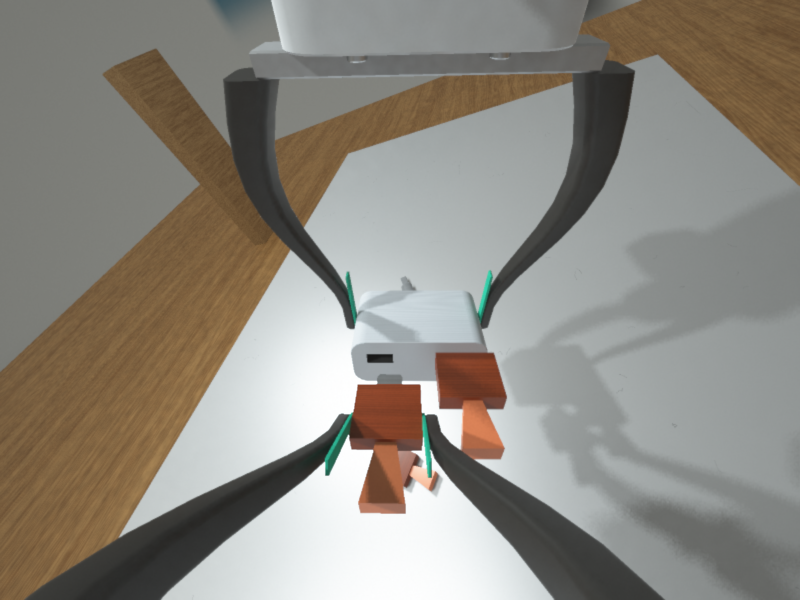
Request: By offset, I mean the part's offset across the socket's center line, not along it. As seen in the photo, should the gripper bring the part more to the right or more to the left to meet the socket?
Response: It should bring it more to the left.
